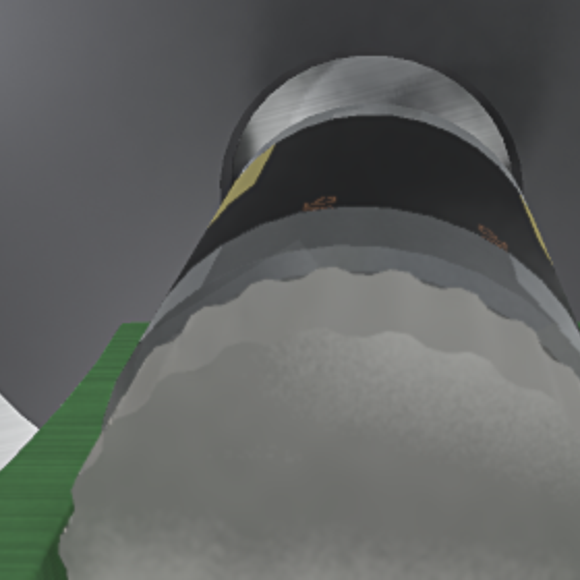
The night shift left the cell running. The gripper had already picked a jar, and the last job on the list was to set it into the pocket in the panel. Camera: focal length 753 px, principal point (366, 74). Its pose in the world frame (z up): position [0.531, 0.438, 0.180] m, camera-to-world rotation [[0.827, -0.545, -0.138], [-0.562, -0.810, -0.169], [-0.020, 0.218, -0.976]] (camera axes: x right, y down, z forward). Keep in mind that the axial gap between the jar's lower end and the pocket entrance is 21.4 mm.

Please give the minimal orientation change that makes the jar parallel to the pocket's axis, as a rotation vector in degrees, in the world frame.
[1, 1, 0]
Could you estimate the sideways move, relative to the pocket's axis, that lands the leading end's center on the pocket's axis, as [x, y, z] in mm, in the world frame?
[0.7, 3.4, 0.0]
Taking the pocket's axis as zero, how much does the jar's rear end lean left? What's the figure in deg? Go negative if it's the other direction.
+1
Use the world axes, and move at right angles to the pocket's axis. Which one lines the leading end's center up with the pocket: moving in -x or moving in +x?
+x
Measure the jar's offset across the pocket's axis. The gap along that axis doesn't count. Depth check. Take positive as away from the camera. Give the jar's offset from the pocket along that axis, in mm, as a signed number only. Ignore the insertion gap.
+3.2
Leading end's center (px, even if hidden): (375, 252)
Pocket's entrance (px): (370, 196)
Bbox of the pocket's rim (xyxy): [228, 57, 513, 325]
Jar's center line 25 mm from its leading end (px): (370, 318)
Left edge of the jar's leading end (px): (231, 246)
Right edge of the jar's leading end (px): (523, 258)
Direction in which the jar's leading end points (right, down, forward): [0.05, -0.22, 0.98]
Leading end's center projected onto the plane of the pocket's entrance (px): (376, 210)
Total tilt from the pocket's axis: 1°
